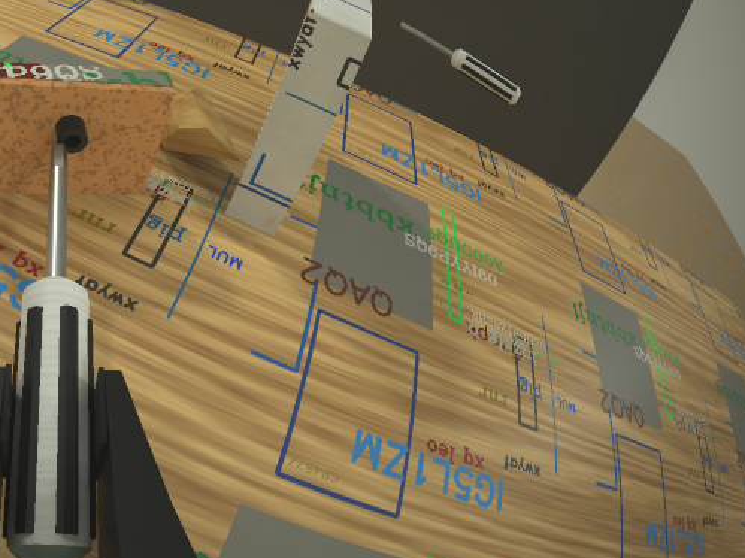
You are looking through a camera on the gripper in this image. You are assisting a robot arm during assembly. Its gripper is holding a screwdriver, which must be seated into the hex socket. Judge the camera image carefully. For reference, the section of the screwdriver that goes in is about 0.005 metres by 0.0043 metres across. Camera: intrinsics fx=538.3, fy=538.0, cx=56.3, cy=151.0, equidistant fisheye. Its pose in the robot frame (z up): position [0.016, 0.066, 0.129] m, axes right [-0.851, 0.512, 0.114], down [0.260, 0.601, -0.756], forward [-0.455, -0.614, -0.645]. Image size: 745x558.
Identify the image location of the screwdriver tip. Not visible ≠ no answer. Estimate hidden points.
(59, 149)

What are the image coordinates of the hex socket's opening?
(72, 141)

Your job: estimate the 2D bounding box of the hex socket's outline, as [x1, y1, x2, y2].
[63, 135, 81, 147]

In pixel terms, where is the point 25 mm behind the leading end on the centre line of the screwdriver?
(57, 211)

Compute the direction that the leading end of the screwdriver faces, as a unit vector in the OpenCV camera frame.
[0.02, -0.65, 0.76]

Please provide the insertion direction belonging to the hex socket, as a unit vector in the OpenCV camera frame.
[-0.09, -0.65, 0.75]

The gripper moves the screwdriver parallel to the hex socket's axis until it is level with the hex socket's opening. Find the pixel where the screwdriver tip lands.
(58, 145)

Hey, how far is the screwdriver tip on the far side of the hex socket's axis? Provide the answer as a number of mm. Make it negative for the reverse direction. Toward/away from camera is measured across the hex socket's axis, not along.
1

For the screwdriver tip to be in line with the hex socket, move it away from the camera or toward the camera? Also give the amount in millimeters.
1 mm toward

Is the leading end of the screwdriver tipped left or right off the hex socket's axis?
Right

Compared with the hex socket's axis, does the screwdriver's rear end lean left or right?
Left

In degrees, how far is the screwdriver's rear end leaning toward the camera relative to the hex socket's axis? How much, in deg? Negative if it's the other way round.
0.9

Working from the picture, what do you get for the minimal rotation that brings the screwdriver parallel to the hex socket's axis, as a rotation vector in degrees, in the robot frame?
[0, 0, 6]

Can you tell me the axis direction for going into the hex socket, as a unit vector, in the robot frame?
[-0.44, -0.90, 0.00]

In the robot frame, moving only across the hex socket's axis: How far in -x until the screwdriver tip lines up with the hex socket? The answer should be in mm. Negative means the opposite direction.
4

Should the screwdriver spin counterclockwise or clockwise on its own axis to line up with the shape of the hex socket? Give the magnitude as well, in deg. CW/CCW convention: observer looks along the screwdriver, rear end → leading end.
Unclear from this view: probably between 24.0° clockwise and 4.0° counterclockwise. I'd look again from closer, or from another side.

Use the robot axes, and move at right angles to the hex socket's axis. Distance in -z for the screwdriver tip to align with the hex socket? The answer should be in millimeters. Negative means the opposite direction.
-2
